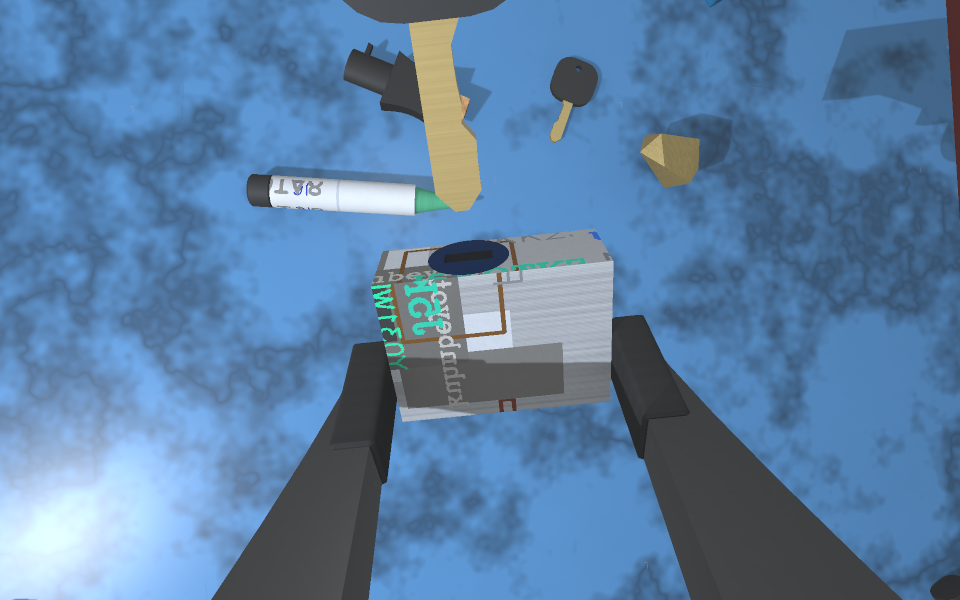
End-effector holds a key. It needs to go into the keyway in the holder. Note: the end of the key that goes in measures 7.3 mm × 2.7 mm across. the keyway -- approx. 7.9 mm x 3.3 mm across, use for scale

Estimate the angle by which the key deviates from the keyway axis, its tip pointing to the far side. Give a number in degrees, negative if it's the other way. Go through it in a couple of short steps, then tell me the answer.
If it were straight, the key would be seen about 71° from end-on
It's seen about 66° from end-on
Its back end leans 71 - 66 = 5° to the near side, so its tip points to the far side
Answer: 5
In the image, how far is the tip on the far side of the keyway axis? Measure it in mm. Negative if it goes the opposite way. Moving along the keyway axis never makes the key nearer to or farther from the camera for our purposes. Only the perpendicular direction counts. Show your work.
Tip at (462, 207), keyway at (468, 256)
Gap along the axis ≈ 8.5 mm
Pushed straight in, it lands at (468, 256)
Its miss has a component of 0.0 px to the near side
Scale that way ≈ 2.52 px/mm
Offset = 0.0 / 2.52 = 0.0 mm
Answer: 0.0
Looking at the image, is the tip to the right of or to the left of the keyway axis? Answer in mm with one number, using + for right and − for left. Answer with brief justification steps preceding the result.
Tip at (462, 207), keyway at (468, 256)
Gap along the axis ≈ 8.5 mm
Pushed straight in, it lands at (468, 256)
Its miss has a component of 0.2 px left
Scale that way ≈ 6.11 px/mm
Offset = 0.2 / 6.11 = 0.0 mm
Answer: 0.0
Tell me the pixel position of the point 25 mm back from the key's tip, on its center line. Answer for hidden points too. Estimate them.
(439, 27)
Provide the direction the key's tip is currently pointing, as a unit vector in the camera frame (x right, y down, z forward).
[0.10, 0.82, 0.57]
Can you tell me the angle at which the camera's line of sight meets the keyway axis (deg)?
66 degrees
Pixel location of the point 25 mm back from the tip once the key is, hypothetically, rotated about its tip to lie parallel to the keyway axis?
(439, 26)
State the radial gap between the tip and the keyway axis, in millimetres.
0.0 mm
